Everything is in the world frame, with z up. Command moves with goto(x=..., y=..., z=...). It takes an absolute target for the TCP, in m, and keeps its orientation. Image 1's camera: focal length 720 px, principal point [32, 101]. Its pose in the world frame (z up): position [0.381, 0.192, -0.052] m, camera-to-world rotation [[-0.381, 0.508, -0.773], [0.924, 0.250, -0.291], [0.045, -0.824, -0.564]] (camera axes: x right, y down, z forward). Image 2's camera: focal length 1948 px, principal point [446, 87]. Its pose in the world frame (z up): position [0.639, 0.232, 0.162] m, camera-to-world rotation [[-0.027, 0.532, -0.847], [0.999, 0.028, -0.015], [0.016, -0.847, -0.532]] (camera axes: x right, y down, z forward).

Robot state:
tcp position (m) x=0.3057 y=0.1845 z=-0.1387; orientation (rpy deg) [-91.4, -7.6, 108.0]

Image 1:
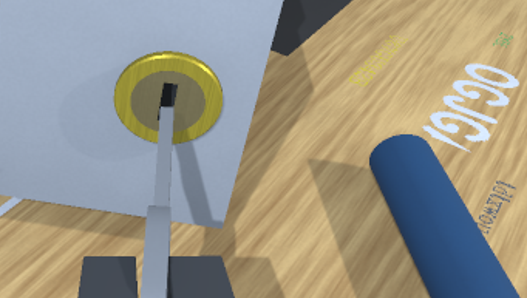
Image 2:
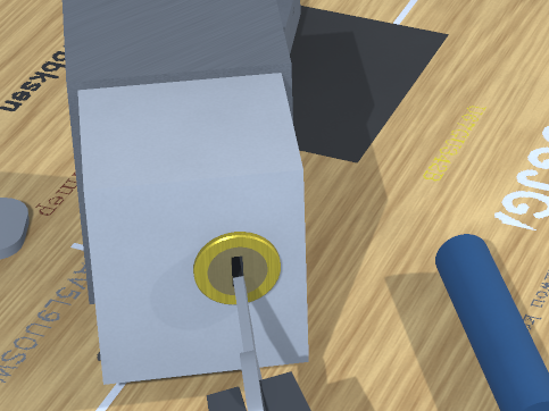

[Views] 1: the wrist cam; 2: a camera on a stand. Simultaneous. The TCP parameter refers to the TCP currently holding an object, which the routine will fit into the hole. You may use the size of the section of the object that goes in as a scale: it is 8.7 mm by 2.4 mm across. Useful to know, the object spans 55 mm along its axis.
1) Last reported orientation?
[-91.4, -7.6, 108.0]
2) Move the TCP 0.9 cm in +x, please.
goto(x=0.3147, y=0.1845, z=-0.1387)
